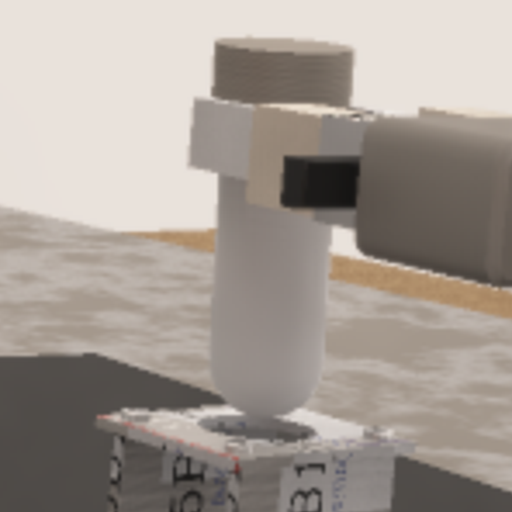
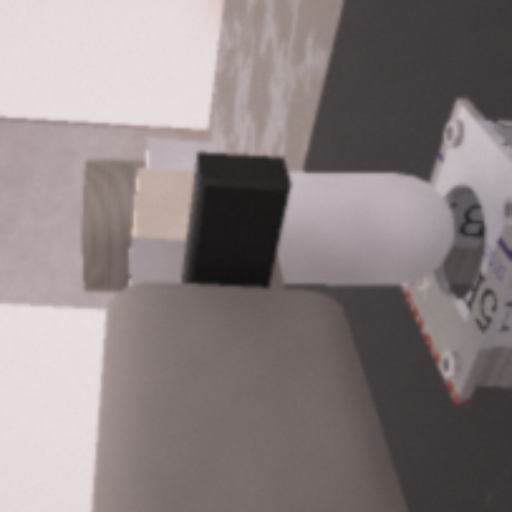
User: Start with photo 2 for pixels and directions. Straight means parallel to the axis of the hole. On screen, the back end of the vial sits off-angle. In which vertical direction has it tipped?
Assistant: Down

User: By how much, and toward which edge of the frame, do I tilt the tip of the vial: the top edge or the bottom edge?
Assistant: 2.7° toward the bottom edge

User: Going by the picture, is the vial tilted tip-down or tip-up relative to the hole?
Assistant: tip-up

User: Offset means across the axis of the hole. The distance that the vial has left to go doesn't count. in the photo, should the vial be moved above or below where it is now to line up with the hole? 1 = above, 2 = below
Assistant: 2
